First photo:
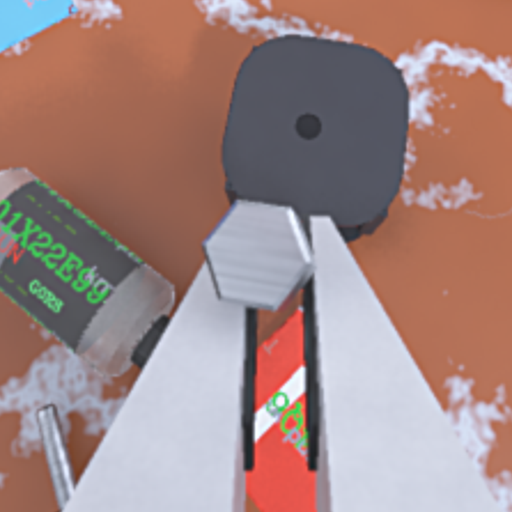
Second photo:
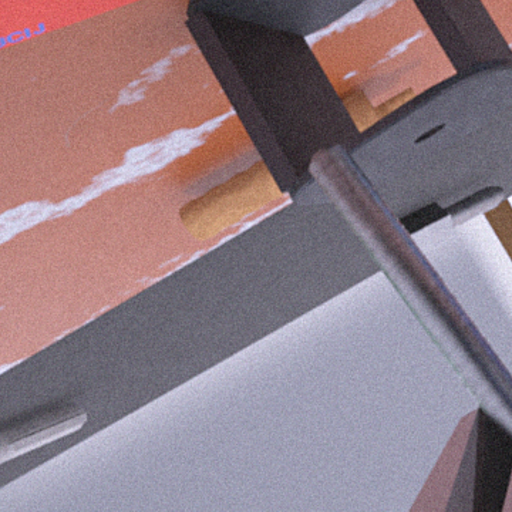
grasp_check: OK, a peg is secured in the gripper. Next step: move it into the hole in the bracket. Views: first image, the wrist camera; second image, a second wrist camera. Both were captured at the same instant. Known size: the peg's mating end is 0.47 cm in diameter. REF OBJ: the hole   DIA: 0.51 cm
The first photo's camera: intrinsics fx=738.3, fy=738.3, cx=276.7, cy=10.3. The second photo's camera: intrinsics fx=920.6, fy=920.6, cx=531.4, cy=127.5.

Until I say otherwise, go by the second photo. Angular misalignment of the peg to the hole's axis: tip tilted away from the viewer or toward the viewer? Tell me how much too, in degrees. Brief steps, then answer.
If it were straight, the peg would be seen about 77° from end-on
It's seen about 72° from end-on
Its back end leans 77 - 72 = 5° toward the viewer, so its tip points away from the viewer
Answer: away, 5°
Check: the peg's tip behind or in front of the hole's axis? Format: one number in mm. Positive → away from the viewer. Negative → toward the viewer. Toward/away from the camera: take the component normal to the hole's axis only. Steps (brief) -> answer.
The second photo: tip at (323, 153), hole at (430, 133)
The first photo: tip at (308, 278), hole at (308, 126)
Let g be the gap along the axis, d the offset away from the second photo's camera, and s the offset to the right in the second photo
s ≈ -12.5 mm
In the second photo it looks -4.2 mm out along the axis: 0.98 g + 0.18 d + 0.01 s = -4.2
In the first photo it looks -26.2 mm out along the axis: 0.26 g + 0.91 d + 0.31 s = -26.2
Solving: g = 0.4 mm, d = -24.6 mm
Answer: -24.6
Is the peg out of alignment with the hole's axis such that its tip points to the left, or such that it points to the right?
left
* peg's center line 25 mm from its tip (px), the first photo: (291, 270)
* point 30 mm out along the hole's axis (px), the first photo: (315, 75)
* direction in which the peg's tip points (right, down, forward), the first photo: [0.13, 0.38, 0.92]
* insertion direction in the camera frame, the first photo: [0.00, 0.41, 0.91]
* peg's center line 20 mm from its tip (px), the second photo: (428, 297)
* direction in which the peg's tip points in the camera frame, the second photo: [-0.61, -0.77, 0.20]
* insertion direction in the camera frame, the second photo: [-0.52, -0.84, 0.13]
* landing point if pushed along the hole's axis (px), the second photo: (321, 150)
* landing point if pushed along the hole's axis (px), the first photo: (308, 278)
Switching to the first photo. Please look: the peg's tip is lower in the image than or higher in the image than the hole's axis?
lower
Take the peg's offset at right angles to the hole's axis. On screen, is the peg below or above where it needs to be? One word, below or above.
below
